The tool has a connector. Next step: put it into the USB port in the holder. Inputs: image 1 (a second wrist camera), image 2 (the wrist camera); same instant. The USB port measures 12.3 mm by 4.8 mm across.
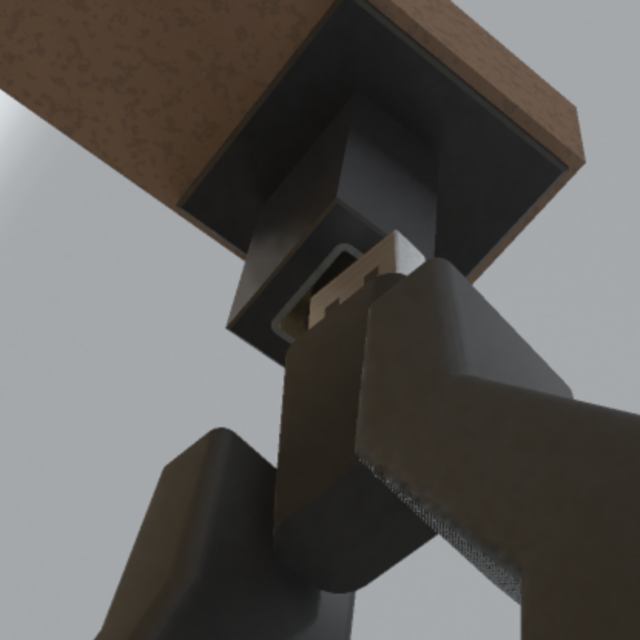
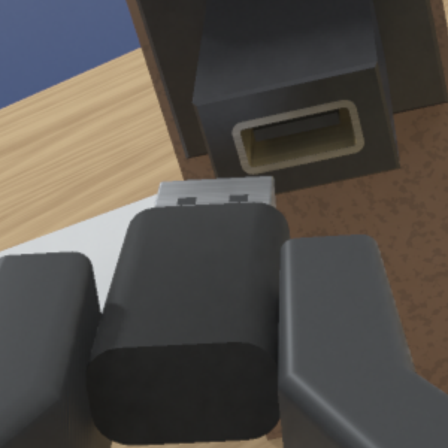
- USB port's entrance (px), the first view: (327, 300)
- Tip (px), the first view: (367, 278)
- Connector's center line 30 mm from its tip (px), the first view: (368, 451)
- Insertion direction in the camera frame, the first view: [-0.03, -0.56, 0.83]
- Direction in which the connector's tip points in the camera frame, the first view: [-0.09, -0.60, 0.80]
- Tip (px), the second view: (218, 197)
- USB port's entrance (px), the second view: (298, 137)
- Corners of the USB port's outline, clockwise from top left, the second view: (238, 129), (348, 106), (357, 145), (250, 168)
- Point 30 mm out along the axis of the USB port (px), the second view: (299, 277)
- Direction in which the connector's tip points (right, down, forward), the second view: [-0.01, -0.51, 0.86]
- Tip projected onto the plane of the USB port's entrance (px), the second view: (222, 159)
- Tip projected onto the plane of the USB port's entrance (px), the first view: (372, 240)
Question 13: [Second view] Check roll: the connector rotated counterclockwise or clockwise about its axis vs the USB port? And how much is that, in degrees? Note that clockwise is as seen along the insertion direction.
Clockwise, 9.6°
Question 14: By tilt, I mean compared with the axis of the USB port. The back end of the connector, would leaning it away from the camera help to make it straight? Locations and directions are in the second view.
Yes
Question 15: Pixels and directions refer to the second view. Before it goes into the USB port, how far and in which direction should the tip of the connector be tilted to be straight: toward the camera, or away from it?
4.0° toward the camera
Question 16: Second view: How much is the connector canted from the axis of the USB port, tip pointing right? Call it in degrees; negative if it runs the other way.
1.6
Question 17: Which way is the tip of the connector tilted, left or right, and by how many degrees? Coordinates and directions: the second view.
Right, 1.6 degrees
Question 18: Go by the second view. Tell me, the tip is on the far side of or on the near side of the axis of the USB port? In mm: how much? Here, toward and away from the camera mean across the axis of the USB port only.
Far side, 3.2 mm
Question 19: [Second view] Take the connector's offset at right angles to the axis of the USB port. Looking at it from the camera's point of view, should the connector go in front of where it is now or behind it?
front
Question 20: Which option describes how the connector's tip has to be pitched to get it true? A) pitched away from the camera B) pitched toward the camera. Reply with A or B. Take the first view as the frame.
A
